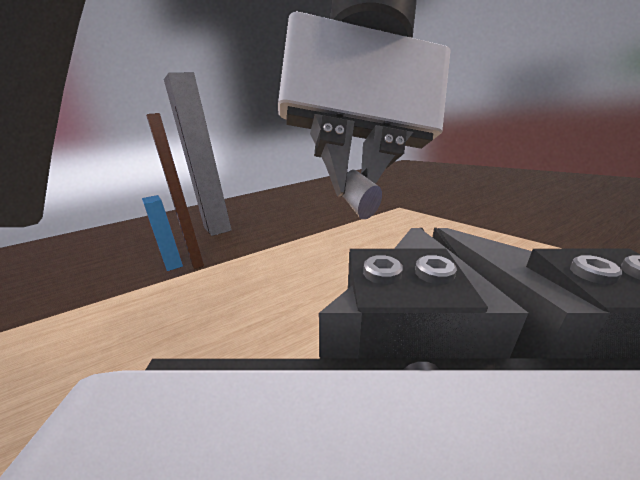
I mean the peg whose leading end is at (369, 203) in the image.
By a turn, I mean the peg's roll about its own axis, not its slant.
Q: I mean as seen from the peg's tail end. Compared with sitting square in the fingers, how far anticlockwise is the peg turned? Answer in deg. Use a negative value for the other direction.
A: +14
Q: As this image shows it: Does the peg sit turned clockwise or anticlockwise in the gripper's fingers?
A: Clockwise
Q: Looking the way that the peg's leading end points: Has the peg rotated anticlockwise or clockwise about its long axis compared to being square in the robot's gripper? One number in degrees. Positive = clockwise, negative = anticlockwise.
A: -14
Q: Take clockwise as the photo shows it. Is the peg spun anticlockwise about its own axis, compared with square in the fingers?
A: No
